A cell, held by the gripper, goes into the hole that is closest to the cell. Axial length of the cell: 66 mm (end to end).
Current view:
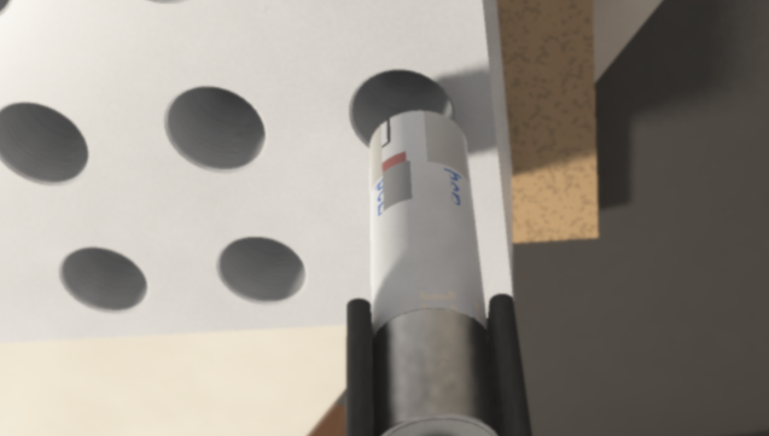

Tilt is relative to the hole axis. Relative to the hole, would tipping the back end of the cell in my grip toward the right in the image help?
No

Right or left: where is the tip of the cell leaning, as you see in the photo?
left

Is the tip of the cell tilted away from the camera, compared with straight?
No

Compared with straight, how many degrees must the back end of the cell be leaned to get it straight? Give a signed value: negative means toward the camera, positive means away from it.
-7°

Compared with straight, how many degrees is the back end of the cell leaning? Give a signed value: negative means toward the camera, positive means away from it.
+7°

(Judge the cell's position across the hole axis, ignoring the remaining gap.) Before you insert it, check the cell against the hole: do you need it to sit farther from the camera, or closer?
Closer

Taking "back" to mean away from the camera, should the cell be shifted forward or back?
forward

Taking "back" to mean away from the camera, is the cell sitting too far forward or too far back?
too far back

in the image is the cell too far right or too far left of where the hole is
too far right
